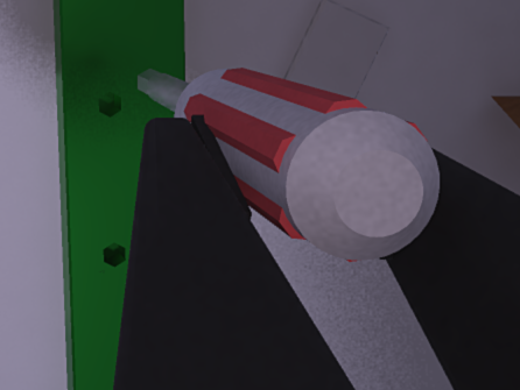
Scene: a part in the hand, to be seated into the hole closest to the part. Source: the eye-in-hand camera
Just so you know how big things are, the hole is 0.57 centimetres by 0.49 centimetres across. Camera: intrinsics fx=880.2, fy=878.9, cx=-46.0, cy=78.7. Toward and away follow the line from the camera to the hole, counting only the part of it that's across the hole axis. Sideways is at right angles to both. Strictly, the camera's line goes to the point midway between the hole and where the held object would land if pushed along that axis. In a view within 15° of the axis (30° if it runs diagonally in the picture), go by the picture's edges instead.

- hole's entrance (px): (110, 104)
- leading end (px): (149, 81)
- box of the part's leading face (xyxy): [137, 69, 161, 94]
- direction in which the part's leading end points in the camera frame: [0.01, -0.10, 0.99]
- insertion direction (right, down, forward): [-0.06, -0.11, 0.99]
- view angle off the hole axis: 15.8°
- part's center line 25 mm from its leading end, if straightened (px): (192, 99)
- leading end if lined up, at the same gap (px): (137, 120)
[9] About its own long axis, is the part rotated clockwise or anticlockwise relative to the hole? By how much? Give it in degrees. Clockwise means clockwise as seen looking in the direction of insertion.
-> 2.9° clockwise
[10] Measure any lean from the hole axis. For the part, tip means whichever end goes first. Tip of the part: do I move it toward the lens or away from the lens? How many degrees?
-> Toward the lens, 4.0°
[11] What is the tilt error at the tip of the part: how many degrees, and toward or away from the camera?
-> 4.0° away from the camera
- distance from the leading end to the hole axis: 7.8 mm
